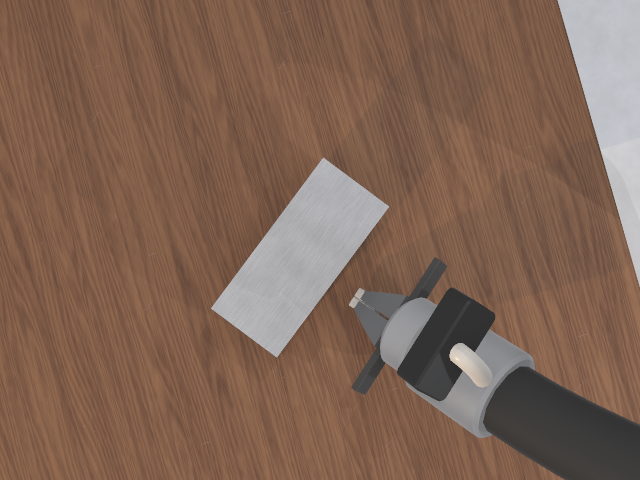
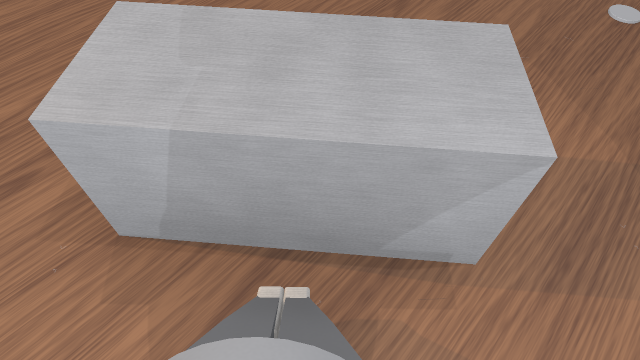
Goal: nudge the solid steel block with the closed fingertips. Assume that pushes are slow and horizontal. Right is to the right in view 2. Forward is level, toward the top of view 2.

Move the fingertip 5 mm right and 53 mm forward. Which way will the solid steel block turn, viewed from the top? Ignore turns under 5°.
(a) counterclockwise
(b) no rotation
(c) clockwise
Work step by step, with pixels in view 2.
The push goes from (284, 301) to (304, 175).
In view 2, it goes mostly up.
The center of mass is at (301, 136). Projected to the push's height, it's at (302, 170).
The push's line passes through the center of mass.
Pushing up, through the center of mass, slides it with almost no turn.
Answer: b

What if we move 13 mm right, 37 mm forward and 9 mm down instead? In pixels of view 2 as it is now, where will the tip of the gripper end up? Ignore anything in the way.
(322, 221)

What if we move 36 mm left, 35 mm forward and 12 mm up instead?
(186, 194)
